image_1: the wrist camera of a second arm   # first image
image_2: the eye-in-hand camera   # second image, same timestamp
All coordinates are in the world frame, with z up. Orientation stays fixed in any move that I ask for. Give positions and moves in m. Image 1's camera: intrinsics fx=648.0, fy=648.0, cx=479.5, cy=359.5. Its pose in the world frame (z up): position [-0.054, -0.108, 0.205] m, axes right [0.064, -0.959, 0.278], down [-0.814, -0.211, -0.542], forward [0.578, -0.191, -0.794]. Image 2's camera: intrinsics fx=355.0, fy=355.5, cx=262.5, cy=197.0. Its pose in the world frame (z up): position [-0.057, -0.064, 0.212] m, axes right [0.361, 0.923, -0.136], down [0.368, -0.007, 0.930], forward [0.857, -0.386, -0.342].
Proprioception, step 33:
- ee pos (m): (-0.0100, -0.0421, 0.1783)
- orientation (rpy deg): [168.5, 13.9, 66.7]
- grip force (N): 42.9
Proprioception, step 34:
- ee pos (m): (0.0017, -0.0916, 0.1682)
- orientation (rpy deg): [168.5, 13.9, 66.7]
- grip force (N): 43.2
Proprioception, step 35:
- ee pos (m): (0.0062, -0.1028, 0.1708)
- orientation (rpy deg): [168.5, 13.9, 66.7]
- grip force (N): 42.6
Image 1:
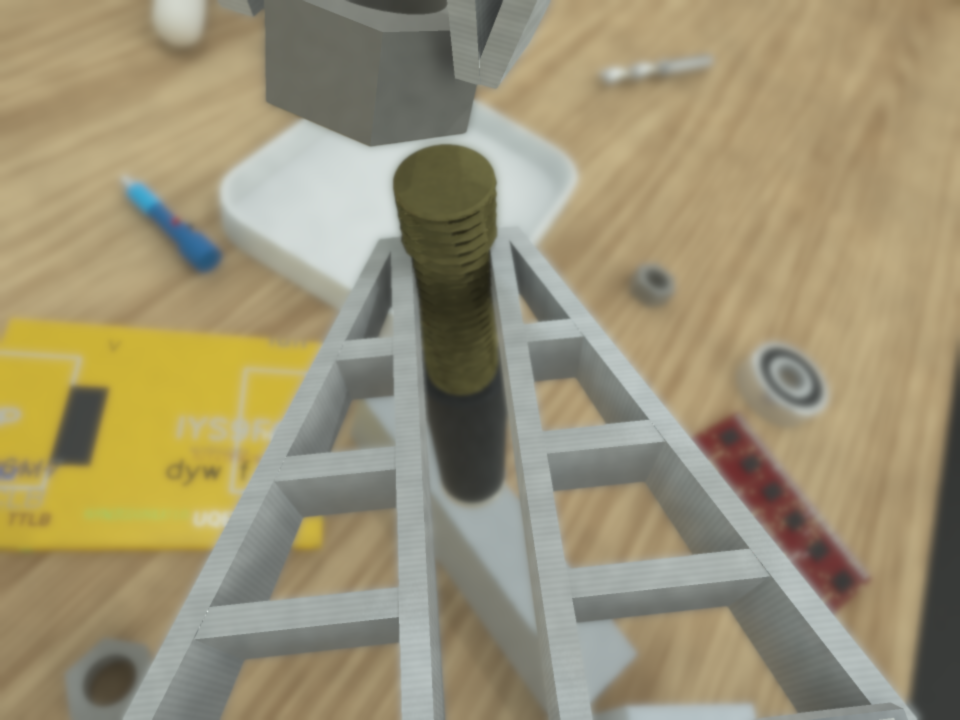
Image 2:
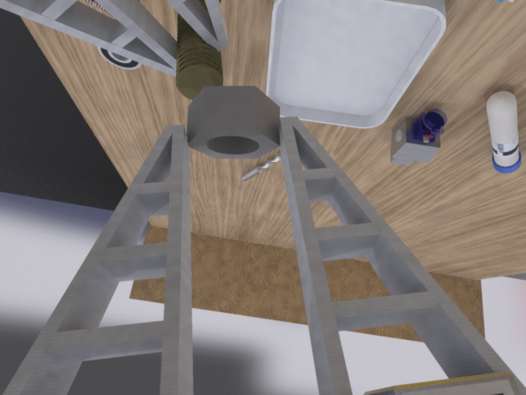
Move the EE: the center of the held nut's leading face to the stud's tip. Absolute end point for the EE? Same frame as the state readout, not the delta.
(0.0038, -0.1122, 0.1652)
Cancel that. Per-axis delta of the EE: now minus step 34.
(0.0045, -0.0112, 0.0026)
